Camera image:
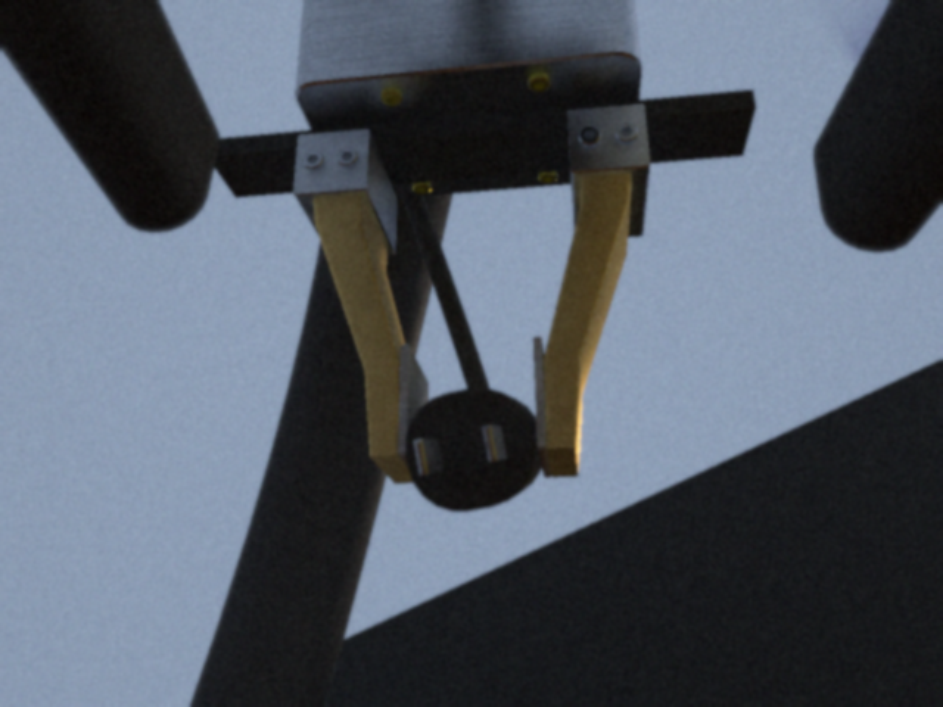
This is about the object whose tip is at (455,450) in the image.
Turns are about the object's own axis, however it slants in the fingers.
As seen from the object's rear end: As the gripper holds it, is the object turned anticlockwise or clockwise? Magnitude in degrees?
Clockwise, 8.4 degrees

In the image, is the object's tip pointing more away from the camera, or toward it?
Toward
